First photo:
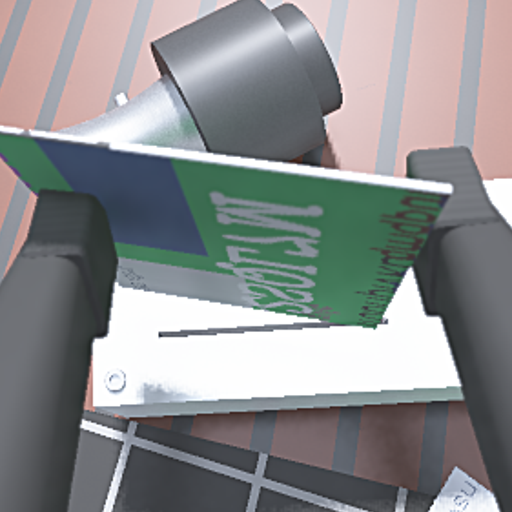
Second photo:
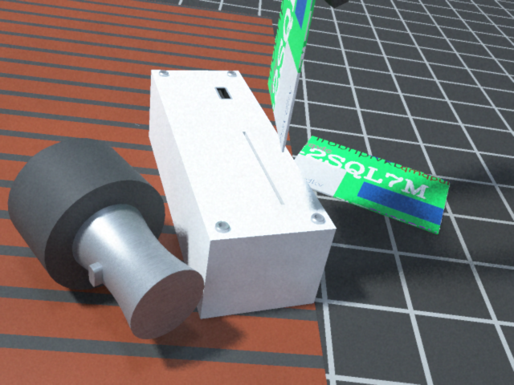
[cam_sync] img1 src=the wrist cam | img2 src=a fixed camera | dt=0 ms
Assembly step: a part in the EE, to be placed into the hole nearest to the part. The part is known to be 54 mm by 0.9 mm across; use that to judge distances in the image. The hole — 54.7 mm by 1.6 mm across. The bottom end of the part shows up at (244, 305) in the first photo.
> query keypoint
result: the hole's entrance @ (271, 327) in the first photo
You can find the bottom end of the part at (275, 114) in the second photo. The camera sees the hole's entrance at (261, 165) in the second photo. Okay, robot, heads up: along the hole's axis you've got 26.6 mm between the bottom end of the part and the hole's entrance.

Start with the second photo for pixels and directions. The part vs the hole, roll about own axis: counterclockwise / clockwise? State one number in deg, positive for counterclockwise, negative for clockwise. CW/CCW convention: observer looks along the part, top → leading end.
-13
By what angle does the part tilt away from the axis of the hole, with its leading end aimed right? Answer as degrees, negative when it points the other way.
0
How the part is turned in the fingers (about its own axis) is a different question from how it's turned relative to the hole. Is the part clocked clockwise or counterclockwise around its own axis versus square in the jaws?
Clockwise
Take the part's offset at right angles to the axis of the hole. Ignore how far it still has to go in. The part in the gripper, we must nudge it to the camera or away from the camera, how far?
Away from the camera, 4.6 mm.
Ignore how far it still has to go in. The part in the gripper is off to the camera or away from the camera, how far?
To the camera, 4.6 mm.
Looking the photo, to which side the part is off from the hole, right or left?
Right
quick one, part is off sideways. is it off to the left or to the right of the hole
to the right
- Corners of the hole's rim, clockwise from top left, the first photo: (161, 331), (384, 317), (385, 324), (161, 338)
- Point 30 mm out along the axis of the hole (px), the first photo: (267, 303)
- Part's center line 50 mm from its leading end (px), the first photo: (225, 242)
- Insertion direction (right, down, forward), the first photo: [0.12, 0.42, 0.90]
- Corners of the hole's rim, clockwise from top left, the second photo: (242, 132), (246, 132), (284, 203), (280, 203)
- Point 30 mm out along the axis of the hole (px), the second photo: (273, 101)
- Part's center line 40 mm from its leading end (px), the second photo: (294, 12)
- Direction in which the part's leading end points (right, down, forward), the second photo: [-0.15, 0.80, 0.58]
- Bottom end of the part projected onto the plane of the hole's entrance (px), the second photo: (264, 171)
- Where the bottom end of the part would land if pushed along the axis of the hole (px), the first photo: (251, 327)
